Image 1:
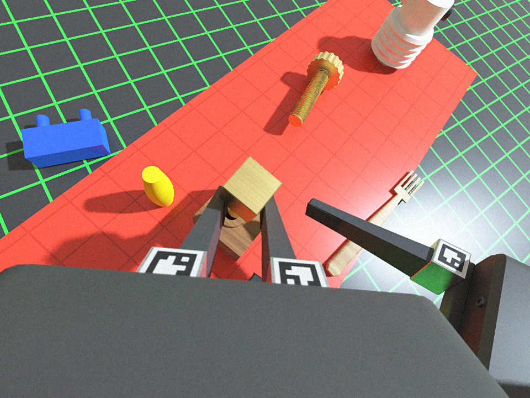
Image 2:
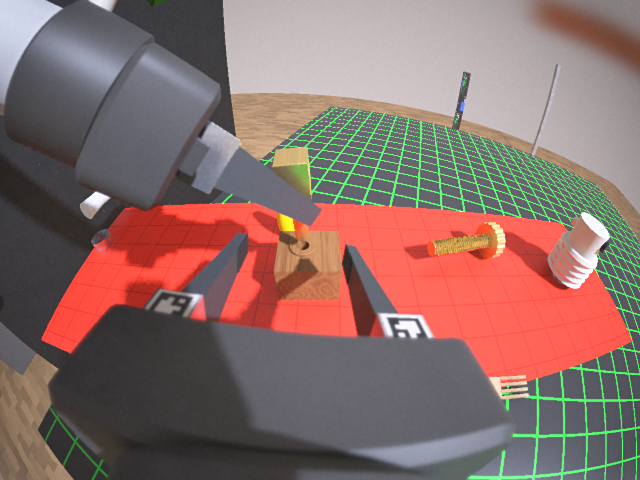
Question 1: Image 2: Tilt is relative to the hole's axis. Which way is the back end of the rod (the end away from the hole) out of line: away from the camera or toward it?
Toward it
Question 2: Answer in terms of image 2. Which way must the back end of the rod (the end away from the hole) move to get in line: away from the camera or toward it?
Away from the camera
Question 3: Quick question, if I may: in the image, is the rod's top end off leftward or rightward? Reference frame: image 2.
It is off 4° leftward.
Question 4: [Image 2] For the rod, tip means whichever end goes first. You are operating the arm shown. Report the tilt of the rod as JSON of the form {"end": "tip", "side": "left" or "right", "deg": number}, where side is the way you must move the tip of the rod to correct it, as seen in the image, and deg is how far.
{"end": "tip", "side": "left", "deg": 4}
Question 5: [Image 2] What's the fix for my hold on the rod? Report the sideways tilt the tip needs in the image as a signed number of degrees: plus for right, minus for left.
-4°
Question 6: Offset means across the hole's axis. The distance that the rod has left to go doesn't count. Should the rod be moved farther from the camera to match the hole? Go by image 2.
Yes
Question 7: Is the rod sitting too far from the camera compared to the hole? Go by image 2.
No
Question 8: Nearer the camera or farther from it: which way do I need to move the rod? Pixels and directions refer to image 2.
Farther from it.
